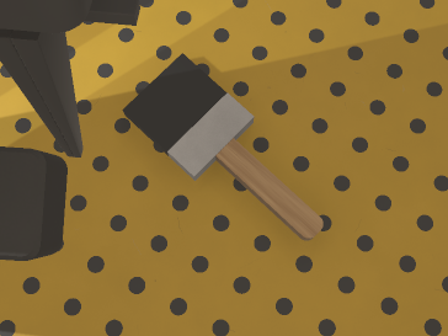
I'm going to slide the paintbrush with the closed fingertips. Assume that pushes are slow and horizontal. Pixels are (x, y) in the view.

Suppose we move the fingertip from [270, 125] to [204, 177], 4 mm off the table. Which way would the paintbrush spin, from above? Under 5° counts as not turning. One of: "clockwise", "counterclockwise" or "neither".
clockwise
